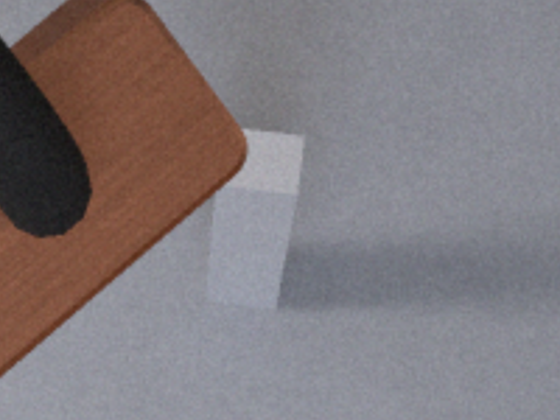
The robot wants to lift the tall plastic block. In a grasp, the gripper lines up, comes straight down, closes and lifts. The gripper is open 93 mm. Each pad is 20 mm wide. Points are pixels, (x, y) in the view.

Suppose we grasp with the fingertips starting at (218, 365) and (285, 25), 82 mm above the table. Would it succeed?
Yes.
